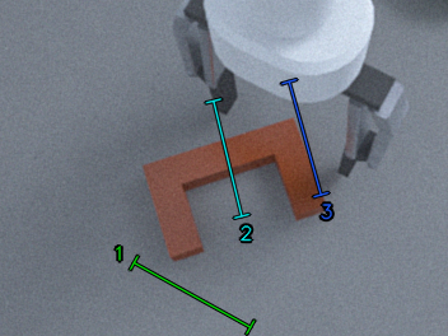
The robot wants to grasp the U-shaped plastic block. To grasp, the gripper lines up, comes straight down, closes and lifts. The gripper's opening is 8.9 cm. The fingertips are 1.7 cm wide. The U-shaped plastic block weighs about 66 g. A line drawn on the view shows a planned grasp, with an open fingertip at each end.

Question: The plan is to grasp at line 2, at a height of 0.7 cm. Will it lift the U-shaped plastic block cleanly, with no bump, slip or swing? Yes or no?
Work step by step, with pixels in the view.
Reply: Open fingertips: (213, 101) and (241, 216)
Way in: clear.
The fingers overlap it by 1.0 cm from their tips.
Width at the pads: 2.2 cm
Once gripped, the pads press on it head-on.
Weight: about 66 g
Center of mass: (231, 179), 1.6 cm horizontally from the middle of where it's gripped
The pads can hold that.
Answer: Yes
